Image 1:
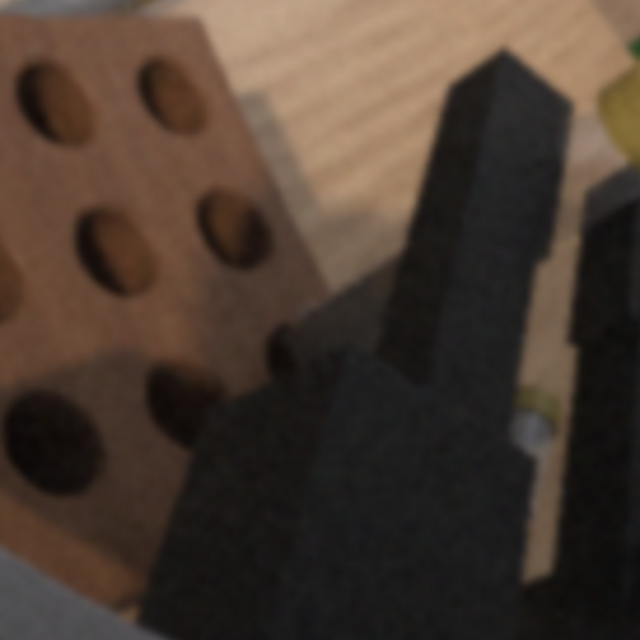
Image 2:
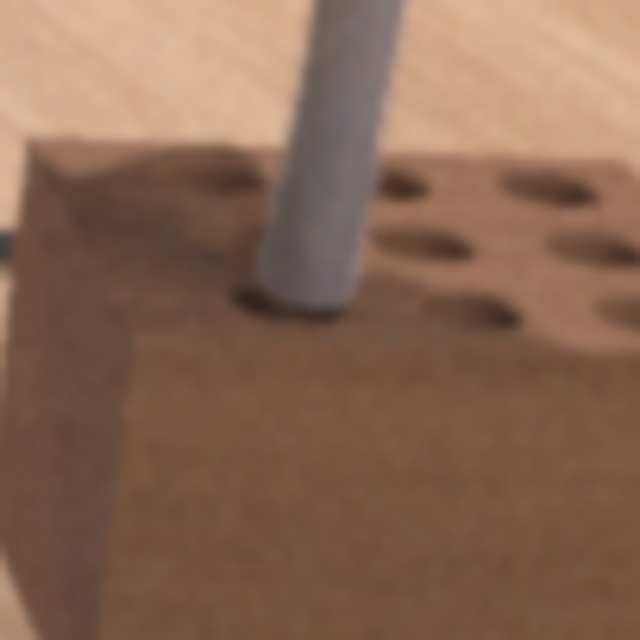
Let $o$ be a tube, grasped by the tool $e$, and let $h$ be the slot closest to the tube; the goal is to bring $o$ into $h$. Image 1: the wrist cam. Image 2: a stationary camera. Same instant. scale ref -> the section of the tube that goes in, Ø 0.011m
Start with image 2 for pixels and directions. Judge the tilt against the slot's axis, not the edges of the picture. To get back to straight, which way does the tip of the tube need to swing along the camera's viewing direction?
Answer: Toward the camera
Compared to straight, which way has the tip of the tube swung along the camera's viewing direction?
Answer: Away from the camera
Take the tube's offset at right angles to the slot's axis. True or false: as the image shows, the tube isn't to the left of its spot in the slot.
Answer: True
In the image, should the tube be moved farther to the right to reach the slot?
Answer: No
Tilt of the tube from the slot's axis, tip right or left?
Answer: left
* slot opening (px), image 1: (305, 366)
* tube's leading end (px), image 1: (317, 350)
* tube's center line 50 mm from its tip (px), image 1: (591, 167)
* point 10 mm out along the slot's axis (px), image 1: (351, 341)
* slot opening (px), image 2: (288, 302)
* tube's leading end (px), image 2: (305, 288)
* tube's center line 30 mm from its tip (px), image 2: (354, 28)
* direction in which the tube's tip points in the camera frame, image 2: [-0.19, 0.96, 0.20]
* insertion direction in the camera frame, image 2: [-0.13, 0.98, 0.16]
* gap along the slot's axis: 2 mm
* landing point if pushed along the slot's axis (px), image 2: (302, 308)
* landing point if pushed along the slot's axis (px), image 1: (307, 355)
